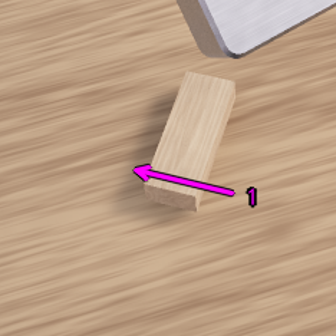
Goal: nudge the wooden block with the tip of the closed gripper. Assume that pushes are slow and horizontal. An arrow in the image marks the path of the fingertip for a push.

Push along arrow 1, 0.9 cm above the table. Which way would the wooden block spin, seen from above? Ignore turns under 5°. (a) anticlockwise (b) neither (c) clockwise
c
